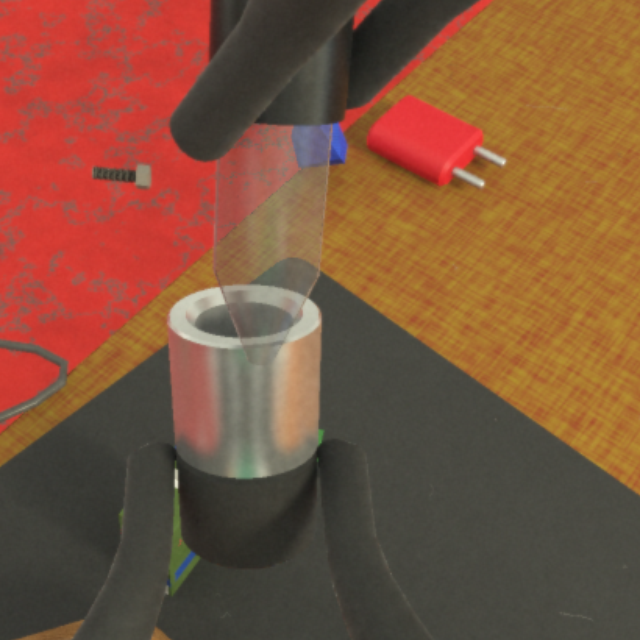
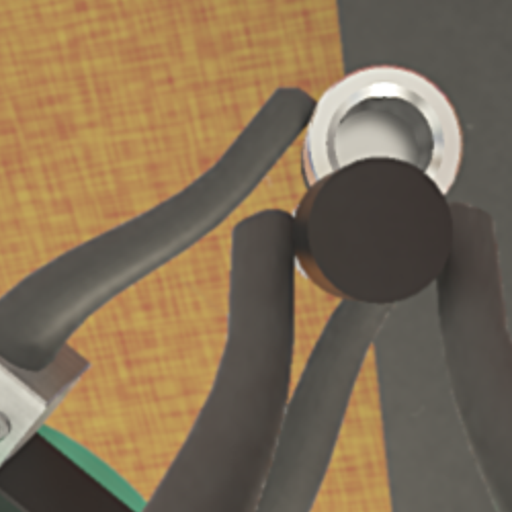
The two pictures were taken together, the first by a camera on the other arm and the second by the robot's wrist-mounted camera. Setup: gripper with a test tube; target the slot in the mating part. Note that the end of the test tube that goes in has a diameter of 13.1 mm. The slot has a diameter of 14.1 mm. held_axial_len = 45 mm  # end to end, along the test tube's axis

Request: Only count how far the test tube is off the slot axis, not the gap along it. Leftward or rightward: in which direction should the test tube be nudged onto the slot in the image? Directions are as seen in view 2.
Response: Rightward
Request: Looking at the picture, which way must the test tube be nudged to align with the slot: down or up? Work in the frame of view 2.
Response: Up
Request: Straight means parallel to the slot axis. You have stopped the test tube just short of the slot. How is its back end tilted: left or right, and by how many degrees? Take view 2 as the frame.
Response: Right, 6°
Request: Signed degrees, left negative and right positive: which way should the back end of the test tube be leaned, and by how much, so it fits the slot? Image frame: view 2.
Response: -6°
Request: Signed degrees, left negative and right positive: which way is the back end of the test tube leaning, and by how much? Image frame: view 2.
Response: +6°
